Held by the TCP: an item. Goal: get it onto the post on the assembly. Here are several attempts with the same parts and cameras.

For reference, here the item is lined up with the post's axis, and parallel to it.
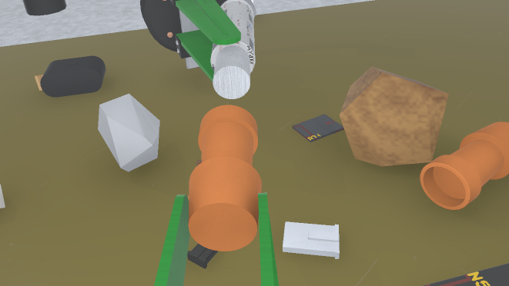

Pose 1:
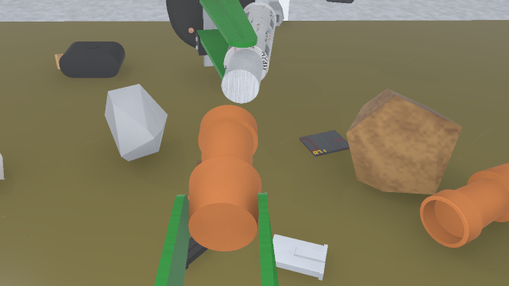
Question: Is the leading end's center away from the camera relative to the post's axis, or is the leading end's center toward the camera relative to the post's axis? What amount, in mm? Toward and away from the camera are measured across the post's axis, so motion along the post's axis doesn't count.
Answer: 0.0 mm
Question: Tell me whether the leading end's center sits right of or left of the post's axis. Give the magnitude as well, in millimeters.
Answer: 0.0 mm
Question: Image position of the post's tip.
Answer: (240, 86)
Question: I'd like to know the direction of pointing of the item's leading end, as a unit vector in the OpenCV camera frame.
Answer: [0.04, -0.55, 0.84]

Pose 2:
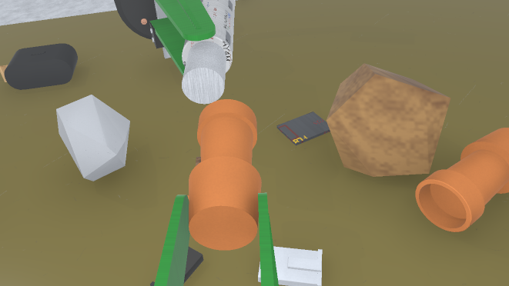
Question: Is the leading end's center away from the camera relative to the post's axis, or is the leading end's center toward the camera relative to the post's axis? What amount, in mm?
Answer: away, 7.3 mm
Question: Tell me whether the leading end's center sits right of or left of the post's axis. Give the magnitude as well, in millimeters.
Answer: right, 14.9 mm
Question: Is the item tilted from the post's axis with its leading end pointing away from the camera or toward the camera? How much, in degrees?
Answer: away, 0.1°
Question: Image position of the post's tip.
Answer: (203, 86)
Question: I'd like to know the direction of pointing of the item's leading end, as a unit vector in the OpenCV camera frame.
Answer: [0.03, -0.60, 0.80]

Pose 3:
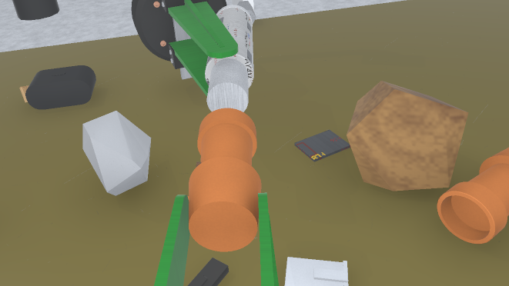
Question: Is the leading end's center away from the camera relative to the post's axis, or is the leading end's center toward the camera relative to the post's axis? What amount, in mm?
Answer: away, 5.5 mm
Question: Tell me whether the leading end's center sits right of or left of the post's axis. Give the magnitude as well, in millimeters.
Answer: right, 1.2 mm
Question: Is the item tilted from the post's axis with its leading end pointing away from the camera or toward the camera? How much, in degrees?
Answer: away, 2.1°
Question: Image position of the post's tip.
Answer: (227, 100)
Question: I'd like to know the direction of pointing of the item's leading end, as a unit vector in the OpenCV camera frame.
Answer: [0.03, -0.52, 0.86]

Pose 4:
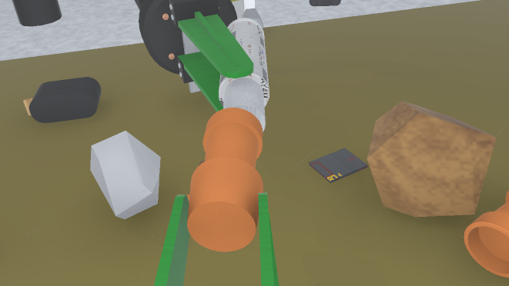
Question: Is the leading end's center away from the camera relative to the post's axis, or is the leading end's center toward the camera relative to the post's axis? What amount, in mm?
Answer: away, 0.2 mm
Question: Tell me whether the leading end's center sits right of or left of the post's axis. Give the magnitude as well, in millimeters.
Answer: left, 4.9 mm
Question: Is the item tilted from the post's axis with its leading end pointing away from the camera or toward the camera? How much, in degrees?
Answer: away, 1.7°
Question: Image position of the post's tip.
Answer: (243, 124)
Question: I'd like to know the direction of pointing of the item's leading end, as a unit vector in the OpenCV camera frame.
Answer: [0.09, -0.52, 0.85]

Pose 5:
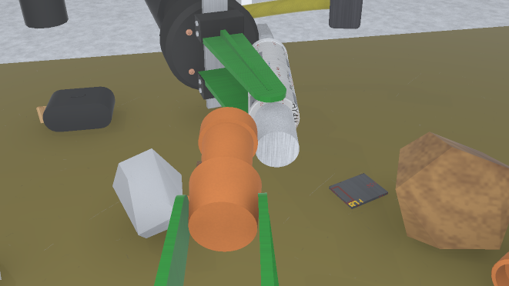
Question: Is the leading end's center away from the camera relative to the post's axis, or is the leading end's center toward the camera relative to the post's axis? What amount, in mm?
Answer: toward, 12.7 mm
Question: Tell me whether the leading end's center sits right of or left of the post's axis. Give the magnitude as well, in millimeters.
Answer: left, 25.4 mm
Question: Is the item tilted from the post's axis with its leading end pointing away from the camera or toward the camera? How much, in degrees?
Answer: away, 0.5°
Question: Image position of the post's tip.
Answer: (277, 149)
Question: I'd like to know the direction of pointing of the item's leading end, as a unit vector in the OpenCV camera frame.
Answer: [0.04, -0.53, 0.85]

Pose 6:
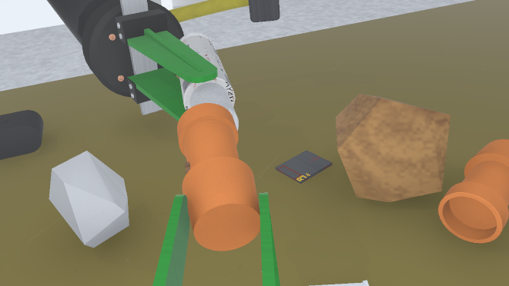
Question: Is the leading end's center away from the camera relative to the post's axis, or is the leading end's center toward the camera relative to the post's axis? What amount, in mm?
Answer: toward, 2.0 mm
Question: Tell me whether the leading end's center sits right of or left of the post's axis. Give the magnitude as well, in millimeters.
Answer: left, 5.7 mm
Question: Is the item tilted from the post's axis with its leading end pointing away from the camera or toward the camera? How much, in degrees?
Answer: toward, 7.1°
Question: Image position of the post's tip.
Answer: (216, 125)
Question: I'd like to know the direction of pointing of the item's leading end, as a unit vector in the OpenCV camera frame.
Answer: [-0.16, -0.56, 0.81]

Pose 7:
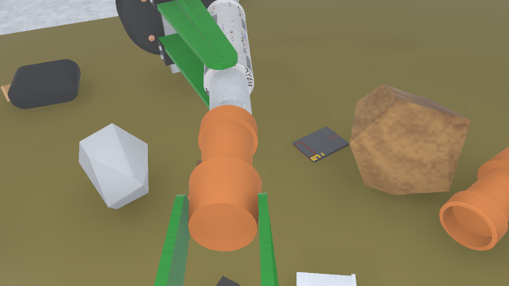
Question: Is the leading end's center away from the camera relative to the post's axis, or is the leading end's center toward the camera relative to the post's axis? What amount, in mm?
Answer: toward, 1.9 mm
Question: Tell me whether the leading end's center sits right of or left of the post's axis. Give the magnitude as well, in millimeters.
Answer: left, 1.4 mm
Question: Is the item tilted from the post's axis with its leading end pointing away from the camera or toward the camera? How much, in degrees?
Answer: away, 6.2°
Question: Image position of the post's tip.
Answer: (230, 116)
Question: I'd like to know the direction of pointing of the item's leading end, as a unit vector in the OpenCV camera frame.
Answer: [0.04, -0.55, 0.84]
